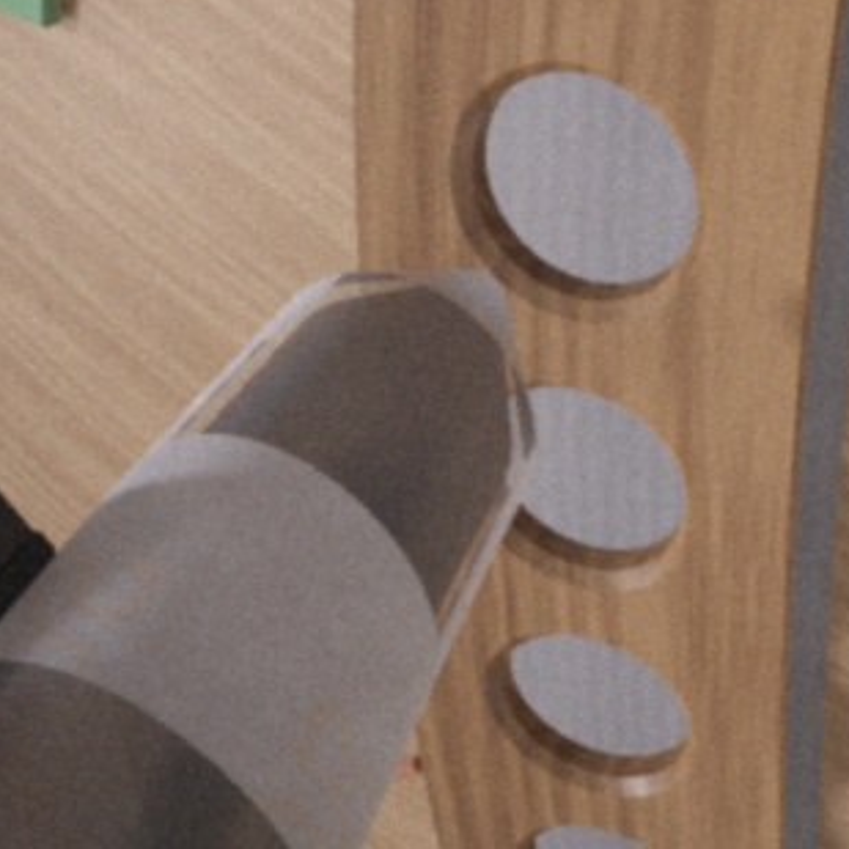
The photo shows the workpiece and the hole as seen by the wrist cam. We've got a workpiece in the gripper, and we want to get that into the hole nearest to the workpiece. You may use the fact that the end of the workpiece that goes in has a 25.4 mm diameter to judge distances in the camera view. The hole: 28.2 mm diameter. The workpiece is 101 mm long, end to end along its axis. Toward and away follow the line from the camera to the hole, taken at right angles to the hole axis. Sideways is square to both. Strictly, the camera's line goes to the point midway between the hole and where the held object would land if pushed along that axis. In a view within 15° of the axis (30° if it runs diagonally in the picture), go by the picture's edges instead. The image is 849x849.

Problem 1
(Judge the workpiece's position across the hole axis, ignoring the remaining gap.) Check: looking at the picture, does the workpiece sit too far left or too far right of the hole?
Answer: Too far left
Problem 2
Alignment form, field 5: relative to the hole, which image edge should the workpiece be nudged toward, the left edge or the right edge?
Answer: Right edge
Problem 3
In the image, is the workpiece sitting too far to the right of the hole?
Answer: No
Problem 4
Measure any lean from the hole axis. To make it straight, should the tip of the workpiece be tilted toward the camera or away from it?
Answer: The tip should be tilted 6° toward the camera.
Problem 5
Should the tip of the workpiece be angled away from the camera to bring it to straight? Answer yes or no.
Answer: no
